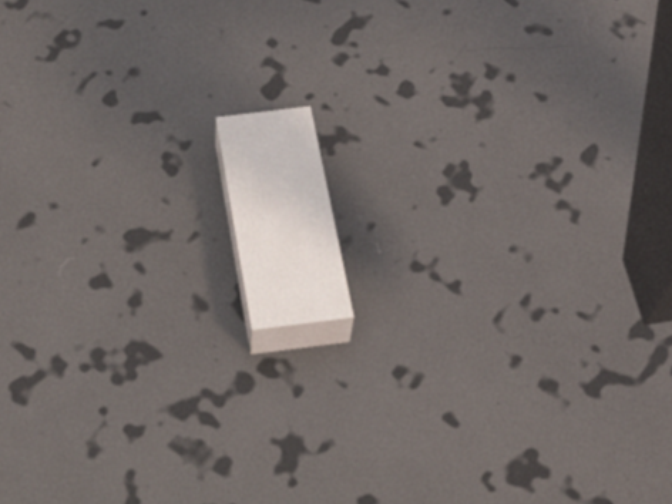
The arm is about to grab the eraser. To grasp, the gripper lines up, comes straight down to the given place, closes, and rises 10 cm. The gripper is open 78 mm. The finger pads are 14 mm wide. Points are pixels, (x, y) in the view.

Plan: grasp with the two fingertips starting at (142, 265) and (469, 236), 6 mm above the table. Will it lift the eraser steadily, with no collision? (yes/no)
yes
